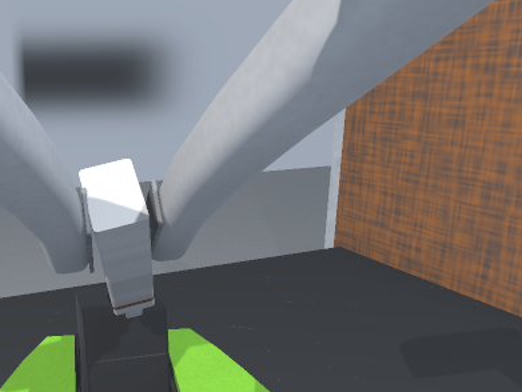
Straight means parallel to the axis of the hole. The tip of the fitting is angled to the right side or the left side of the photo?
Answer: It is angled to the right side.

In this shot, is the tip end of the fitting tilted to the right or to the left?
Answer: It's tilted to the right.

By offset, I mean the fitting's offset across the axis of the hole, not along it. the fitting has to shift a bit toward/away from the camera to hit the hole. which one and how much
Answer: away, 12 mm

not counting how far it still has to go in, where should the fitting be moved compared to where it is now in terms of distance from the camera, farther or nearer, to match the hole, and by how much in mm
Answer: farther, 12 mm

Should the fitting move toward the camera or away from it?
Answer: away

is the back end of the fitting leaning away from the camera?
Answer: no

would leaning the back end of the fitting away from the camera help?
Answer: yes

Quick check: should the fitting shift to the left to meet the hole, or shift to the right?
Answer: It should shift to the left.
